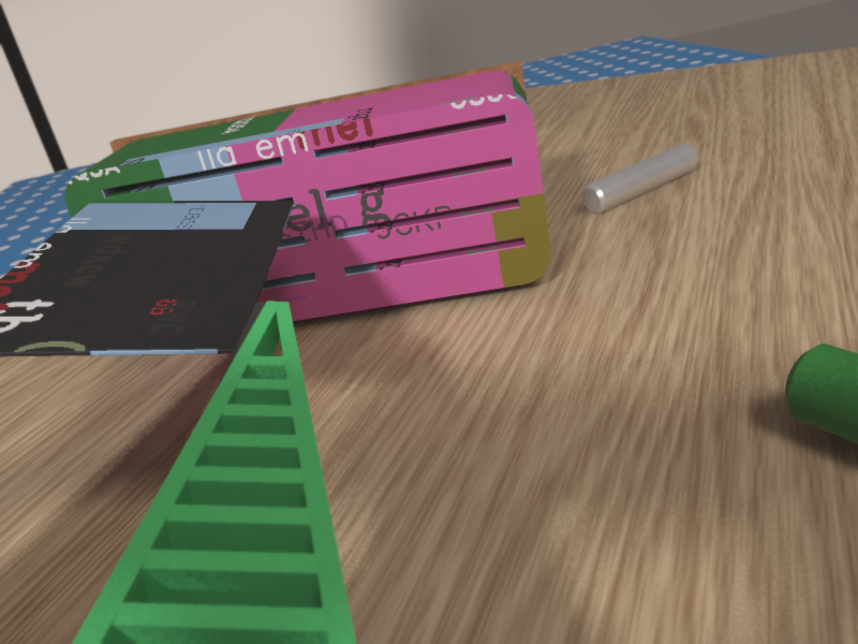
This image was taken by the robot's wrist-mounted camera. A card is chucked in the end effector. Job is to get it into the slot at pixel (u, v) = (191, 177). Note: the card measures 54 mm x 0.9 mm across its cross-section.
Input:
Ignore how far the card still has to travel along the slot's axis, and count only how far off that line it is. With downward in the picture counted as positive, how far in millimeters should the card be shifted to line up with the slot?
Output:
-1.0 mm
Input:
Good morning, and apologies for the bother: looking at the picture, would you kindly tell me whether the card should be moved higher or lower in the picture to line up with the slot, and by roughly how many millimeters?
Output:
Higher, by 1.0 mm
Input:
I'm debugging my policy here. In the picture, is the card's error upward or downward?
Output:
Downward
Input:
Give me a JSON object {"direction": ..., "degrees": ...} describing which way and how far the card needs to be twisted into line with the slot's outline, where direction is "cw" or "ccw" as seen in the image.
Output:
{"direction": "ccw", "degrees": 12}
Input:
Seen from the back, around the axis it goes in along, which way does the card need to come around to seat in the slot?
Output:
Counterclockwise
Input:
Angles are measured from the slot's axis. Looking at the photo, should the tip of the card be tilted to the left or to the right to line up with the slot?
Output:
To the right.
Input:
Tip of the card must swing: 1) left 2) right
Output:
2
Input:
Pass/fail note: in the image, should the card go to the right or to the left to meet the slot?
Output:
To the left
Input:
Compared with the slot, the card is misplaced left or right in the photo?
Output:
Right
